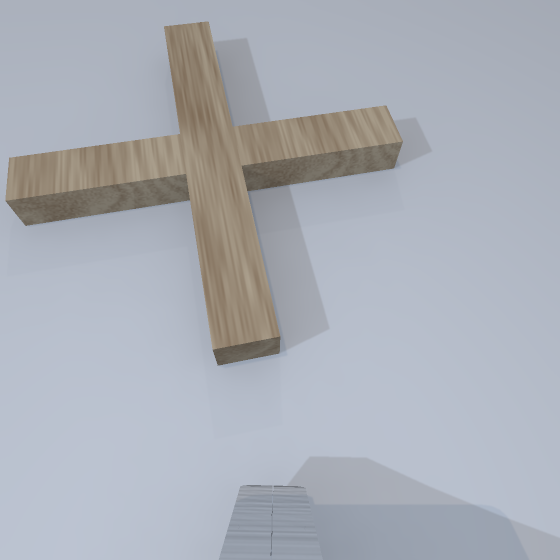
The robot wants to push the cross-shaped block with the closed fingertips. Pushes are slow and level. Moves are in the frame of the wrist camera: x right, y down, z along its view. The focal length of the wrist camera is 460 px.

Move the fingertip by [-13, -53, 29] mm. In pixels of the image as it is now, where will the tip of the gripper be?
[228, 273]

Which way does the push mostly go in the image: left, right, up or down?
up

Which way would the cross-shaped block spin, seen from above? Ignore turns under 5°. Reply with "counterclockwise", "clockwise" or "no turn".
no turn

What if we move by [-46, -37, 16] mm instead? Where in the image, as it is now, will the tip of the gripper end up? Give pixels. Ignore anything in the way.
[97, 335]
